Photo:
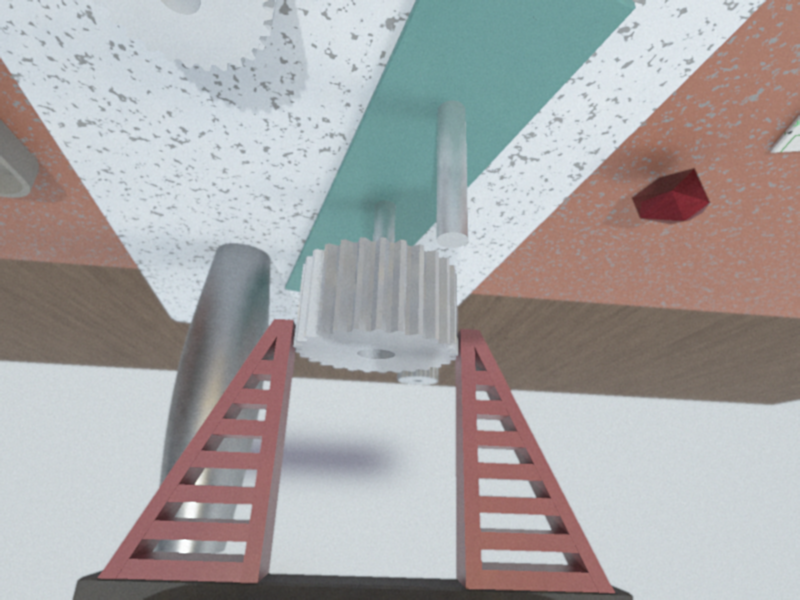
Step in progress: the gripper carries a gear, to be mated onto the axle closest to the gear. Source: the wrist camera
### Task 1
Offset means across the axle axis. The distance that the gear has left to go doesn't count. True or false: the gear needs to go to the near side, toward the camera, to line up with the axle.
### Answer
False
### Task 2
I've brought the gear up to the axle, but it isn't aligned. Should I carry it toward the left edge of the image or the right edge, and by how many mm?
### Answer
The right edge, 19.5 mm
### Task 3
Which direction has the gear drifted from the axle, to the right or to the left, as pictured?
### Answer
It has drifted to the left.
